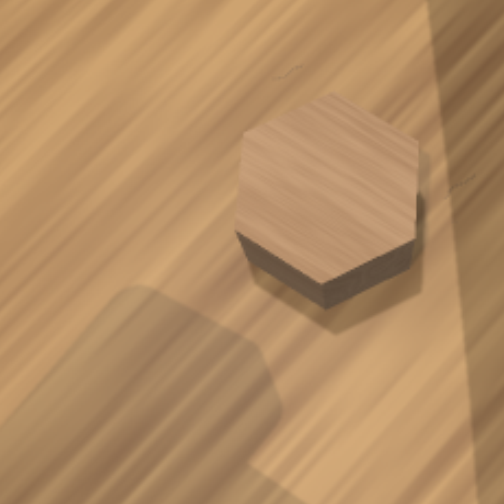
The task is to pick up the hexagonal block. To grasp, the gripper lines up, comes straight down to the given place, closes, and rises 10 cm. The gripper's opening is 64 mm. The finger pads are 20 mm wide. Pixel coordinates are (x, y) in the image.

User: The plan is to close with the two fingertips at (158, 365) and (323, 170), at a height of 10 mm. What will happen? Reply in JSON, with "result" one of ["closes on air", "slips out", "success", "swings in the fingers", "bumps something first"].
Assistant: {"result": "bumps something first"}
